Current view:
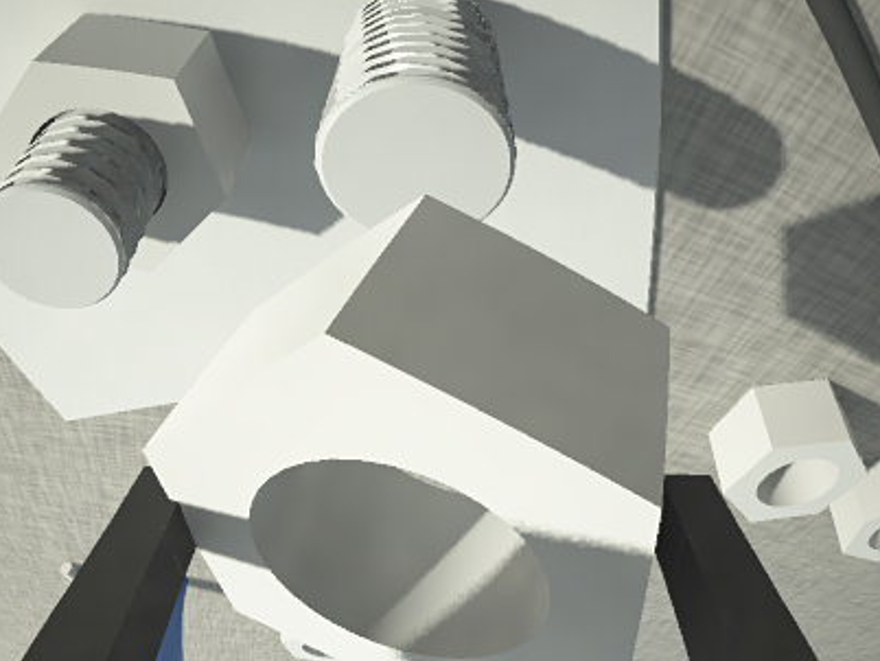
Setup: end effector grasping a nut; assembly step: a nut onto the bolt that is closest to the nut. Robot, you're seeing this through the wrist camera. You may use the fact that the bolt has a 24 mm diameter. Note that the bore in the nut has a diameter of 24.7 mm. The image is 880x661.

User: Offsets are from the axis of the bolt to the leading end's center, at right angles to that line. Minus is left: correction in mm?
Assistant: -5 mm

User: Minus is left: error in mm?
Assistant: 5 mm

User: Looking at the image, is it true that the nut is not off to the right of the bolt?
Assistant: No

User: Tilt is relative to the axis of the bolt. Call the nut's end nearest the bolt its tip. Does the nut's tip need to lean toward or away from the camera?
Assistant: It needs to lean toward the camera.

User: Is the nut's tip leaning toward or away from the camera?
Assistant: It's leaning away from the camera.

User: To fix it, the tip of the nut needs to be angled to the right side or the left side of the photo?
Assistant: It needs to be angled to the left side.

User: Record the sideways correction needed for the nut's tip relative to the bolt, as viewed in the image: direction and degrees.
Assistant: Left, 16°

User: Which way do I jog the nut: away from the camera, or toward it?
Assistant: toward

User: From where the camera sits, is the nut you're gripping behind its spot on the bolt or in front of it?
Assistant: Behind
